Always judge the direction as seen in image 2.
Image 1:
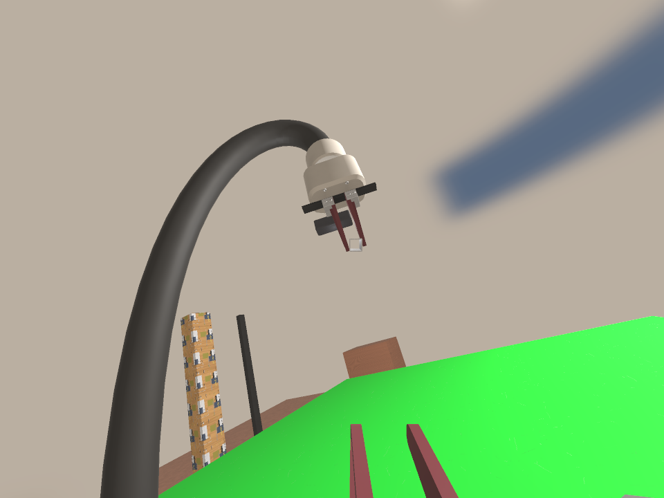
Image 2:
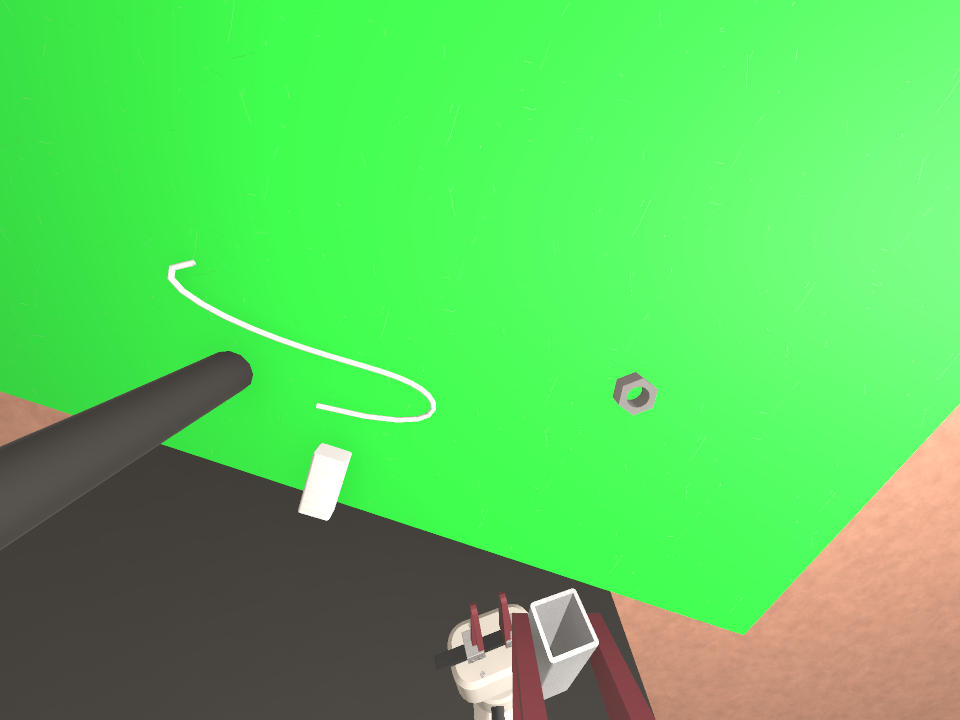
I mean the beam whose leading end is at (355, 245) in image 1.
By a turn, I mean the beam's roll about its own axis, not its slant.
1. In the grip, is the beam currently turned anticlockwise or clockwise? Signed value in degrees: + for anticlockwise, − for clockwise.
17.0
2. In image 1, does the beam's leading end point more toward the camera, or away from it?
toward
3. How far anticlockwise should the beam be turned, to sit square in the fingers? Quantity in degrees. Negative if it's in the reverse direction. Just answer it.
-17.0
